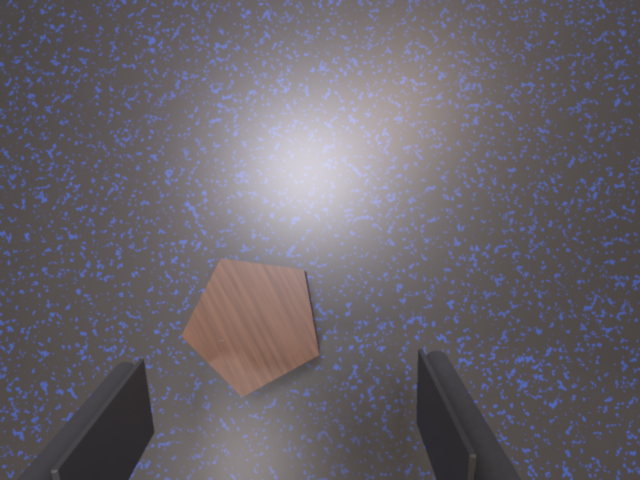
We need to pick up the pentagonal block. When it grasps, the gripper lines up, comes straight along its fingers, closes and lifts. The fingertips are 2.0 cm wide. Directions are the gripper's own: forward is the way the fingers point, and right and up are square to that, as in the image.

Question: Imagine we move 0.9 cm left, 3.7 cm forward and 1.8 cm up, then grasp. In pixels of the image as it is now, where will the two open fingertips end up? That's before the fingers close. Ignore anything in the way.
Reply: (157, 277) and (362, 270)

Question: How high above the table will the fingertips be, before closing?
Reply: 2.0 cm

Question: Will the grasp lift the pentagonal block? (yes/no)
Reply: yes
